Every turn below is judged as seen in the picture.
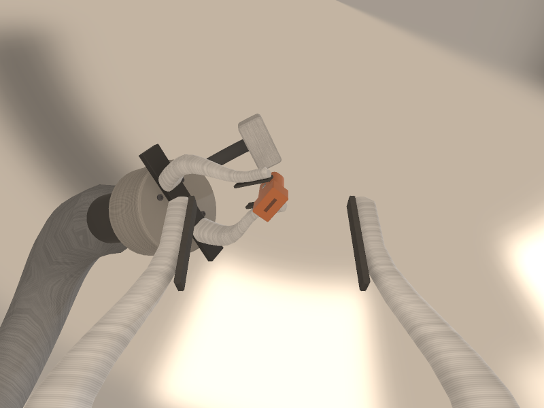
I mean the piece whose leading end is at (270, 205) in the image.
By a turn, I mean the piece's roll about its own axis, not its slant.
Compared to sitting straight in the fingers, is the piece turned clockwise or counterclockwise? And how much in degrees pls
27° counterclockwise
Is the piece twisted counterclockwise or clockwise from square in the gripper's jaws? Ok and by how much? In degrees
27° counterclockwise
